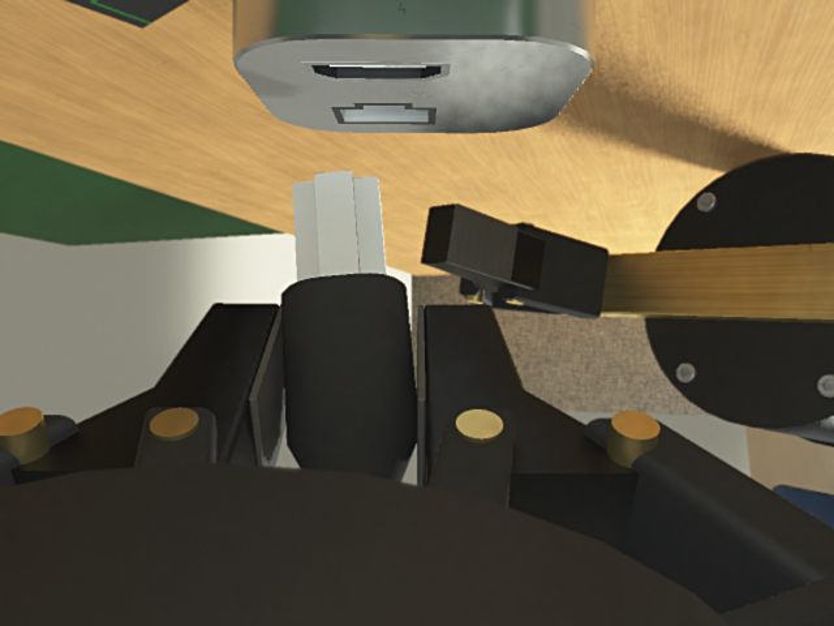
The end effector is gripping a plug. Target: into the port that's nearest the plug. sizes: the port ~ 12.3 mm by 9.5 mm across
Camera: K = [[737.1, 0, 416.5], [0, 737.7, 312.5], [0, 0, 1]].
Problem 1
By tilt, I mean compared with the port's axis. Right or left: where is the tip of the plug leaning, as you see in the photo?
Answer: left

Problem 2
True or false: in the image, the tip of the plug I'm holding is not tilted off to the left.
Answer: False

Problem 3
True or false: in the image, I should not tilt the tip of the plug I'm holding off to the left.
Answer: True

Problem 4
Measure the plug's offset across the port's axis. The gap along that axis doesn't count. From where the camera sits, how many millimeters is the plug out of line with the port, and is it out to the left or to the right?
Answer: 6.7 mm, to the left

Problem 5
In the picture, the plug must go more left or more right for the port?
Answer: More right

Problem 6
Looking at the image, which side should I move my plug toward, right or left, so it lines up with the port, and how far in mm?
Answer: Right, 6.7 mm

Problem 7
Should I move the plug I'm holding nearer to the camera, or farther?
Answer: I should move it farther.

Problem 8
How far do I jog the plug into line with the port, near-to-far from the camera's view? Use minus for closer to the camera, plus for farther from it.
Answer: +2.1 mm

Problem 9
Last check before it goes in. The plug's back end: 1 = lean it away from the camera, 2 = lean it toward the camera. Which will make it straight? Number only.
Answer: 1

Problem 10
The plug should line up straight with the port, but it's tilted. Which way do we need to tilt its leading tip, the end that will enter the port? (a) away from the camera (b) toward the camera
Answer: b

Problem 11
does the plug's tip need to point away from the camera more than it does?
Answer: no
